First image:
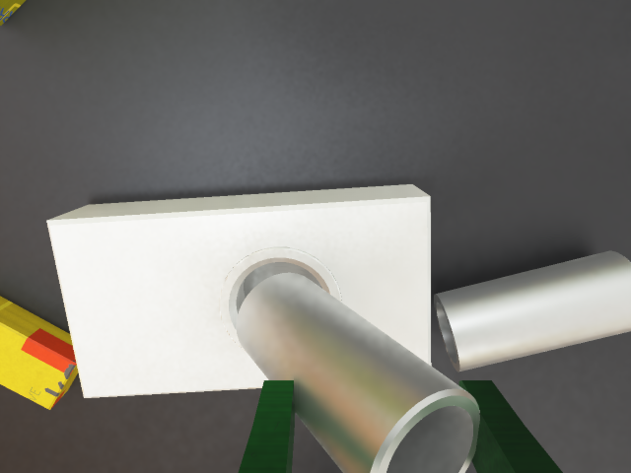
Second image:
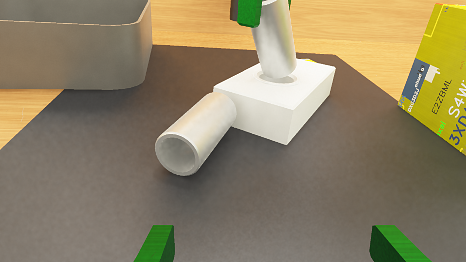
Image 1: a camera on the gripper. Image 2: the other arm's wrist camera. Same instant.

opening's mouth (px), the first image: (280, 307)
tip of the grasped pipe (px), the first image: (280, 317)
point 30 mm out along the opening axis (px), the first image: (271, 356)
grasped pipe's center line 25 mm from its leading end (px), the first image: (326, 360)
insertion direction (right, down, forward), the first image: [0.00, -0.25, 0.97]
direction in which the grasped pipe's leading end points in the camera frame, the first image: [-0.51, -0.28, 0.82]
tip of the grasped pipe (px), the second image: (279, 65)
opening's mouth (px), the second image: (276, 76)
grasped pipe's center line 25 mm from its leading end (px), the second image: (273, 39)
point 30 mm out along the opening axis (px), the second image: (282, 37)
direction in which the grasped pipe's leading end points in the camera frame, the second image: [0.27, 0.58, 0.77]
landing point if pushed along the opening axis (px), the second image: (277, 76)
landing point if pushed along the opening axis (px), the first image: (282, 305)
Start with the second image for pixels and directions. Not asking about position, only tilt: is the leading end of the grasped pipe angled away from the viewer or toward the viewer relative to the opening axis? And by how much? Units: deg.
away, 26.9°
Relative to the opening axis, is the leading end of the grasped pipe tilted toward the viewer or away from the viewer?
away
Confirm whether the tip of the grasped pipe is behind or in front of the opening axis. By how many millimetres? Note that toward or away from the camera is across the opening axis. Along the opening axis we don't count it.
in front, 1 mm
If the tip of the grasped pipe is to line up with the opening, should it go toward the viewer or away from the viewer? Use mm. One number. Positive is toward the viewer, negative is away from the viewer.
-1
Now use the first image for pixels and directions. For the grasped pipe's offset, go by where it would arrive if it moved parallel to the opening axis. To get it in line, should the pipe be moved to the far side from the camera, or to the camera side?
To the far side from the camera, 1 mm.
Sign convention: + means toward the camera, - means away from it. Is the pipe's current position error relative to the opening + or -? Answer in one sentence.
The error is +.
